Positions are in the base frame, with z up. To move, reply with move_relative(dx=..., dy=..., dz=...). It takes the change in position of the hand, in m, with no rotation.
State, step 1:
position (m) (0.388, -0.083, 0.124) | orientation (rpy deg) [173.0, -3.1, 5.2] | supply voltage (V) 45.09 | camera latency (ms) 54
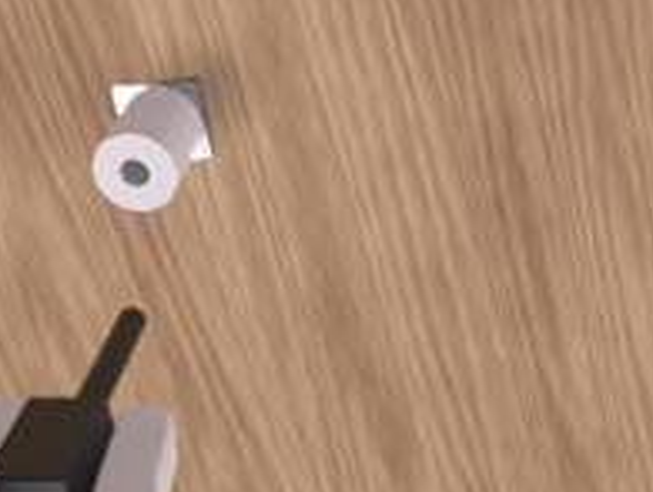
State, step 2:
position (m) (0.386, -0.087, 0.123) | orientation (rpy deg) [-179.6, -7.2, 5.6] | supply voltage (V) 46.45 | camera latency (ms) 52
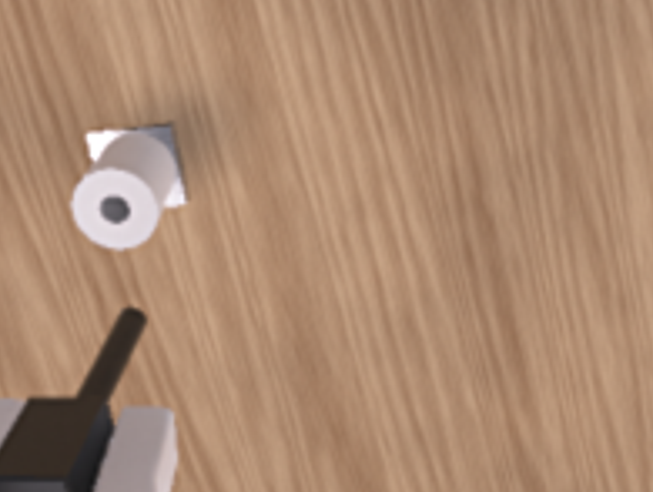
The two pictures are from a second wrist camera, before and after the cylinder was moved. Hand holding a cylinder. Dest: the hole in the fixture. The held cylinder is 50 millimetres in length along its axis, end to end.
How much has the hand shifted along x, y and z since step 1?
(-0.002, -0.004, -0.001)
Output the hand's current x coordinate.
0.386 m
